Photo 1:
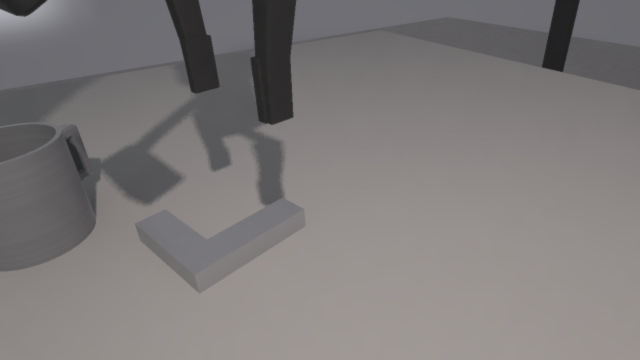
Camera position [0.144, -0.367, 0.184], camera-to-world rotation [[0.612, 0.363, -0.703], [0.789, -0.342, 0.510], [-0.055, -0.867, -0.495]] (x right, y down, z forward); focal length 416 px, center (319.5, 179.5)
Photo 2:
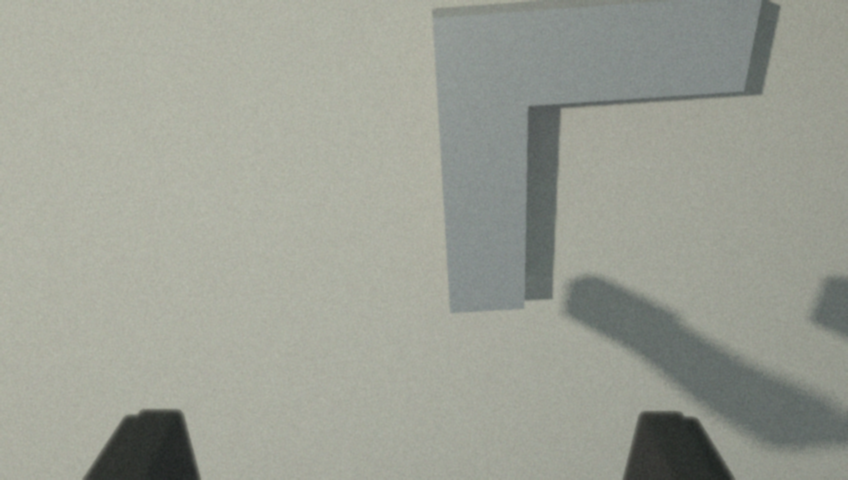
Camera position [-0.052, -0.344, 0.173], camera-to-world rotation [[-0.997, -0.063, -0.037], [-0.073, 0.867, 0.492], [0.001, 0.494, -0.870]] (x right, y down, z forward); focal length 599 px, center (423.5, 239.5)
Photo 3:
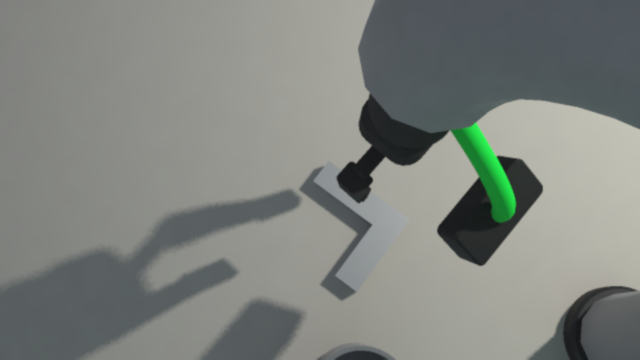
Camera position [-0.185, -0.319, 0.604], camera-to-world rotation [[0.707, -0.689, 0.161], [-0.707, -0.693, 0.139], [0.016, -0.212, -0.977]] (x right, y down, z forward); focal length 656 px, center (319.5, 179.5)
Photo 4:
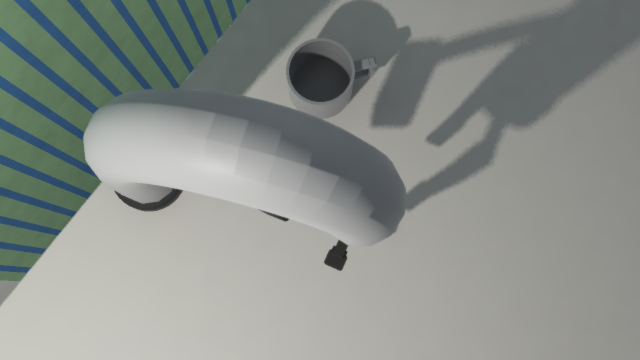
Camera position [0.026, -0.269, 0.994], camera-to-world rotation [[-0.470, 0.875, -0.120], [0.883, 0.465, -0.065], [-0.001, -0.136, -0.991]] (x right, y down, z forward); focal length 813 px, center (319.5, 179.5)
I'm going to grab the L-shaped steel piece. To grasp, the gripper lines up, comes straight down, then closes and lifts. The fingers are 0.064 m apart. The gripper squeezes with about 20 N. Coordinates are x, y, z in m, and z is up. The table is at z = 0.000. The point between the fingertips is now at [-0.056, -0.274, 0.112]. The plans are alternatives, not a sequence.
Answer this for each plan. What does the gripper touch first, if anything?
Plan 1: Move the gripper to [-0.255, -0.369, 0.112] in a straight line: Nothing
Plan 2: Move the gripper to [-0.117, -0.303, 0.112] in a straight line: Nothing
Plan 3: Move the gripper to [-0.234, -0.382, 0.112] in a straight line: Nothing
